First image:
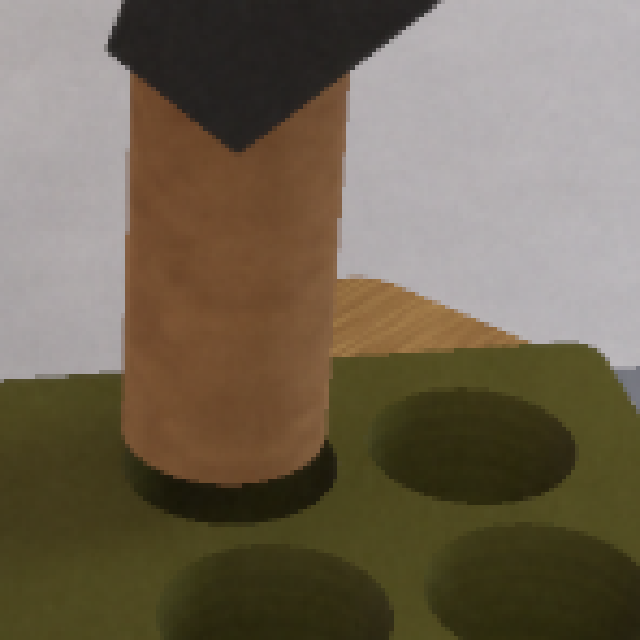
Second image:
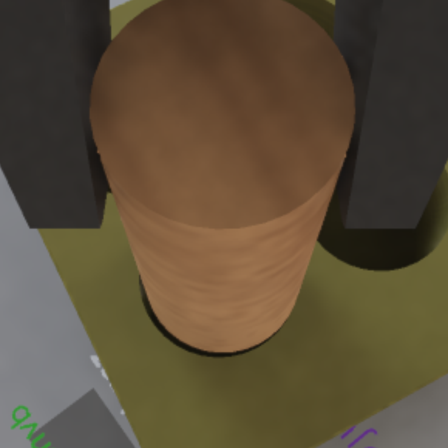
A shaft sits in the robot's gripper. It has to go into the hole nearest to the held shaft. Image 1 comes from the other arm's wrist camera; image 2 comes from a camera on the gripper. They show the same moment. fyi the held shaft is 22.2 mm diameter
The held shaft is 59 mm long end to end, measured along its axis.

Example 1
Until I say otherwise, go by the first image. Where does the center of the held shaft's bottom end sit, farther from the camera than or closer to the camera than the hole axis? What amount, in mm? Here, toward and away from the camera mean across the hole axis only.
closer, 0.3 mm

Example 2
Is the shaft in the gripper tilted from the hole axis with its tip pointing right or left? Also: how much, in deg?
left, 1 degree
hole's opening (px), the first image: (230, 462)
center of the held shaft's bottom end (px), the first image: (224, 426)
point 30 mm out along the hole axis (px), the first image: (237, 217)
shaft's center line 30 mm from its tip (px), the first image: (235, 177)
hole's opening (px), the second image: (218, 276)
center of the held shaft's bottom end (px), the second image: (222, 274)
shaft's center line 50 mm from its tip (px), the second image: (222, 143)
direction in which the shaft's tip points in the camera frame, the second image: [0.00, 0.36, 0.93]
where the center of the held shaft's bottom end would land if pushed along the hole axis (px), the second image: (222, 281)
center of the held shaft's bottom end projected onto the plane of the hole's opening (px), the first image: (223, 463)

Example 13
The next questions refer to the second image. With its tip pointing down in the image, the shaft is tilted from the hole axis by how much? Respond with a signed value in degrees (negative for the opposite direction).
1

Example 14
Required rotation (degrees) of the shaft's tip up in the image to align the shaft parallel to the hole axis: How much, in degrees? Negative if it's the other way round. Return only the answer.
1
